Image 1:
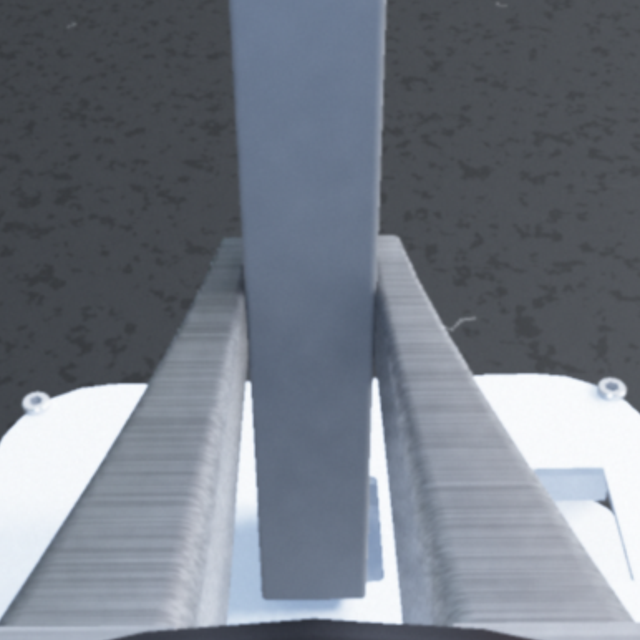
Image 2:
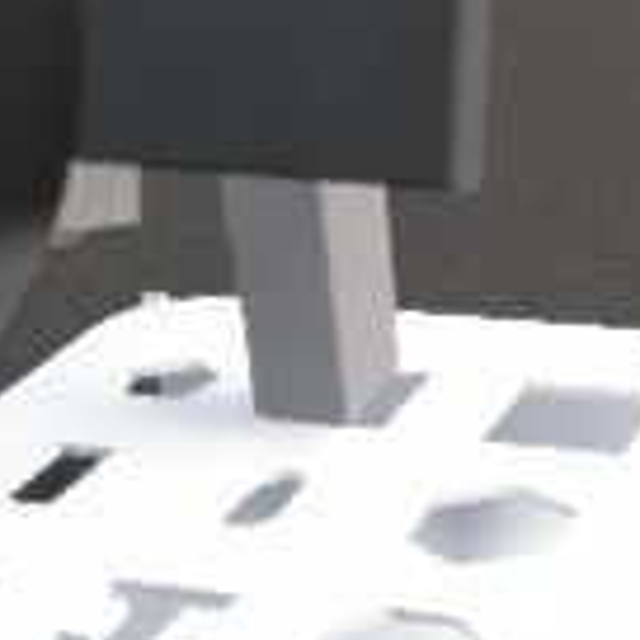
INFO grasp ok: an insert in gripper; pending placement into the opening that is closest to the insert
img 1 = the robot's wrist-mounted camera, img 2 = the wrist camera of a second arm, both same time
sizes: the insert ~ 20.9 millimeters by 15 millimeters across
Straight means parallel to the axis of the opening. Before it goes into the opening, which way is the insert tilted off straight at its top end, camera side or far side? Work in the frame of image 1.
Camera side
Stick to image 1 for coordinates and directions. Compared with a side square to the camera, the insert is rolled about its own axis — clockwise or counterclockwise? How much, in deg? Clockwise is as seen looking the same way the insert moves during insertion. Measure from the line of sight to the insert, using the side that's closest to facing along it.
0°
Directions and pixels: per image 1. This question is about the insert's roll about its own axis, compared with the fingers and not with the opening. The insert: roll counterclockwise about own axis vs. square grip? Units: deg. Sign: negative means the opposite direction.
0
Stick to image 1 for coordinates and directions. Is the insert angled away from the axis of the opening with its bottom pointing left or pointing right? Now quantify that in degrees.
1° left
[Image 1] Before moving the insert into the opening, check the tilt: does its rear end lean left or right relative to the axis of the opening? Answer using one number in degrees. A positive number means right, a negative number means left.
1
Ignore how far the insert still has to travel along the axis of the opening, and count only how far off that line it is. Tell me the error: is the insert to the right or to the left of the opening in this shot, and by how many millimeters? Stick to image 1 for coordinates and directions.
To the left, 2.8 millimeters
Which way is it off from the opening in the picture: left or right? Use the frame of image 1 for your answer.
Left
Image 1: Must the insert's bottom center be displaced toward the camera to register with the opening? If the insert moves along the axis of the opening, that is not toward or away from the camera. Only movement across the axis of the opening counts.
no
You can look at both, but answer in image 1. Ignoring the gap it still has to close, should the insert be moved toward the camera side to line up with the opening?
No
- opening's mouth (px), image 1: (331, 527)
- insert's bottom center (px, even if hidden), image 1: (313, 544)
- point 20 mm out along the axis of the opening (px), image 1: (328, 433)
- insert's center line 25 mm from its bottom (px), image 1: (312, 430)
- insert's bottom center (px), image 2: (330, 394)
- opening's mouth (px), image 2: (362, 396)
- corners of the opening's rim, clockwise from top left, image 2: (285, 420), (343, 365), (435, 373), (382, 430)
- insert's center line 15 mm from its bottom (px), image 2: (318, 298)
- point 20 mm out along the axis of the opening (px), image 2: (349, 266)
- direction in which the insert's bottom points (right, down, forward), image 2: [0.06, 0.79, 0.61]
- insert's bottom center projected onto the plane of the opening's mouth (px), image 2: (331, 408)
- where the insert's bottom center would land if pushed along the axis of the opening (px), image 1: (313, 554)
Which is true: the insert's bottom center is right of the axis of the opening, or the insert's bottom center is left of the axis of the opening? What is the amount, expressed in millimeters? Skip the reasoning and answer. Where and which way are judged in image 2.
4.7 mm left
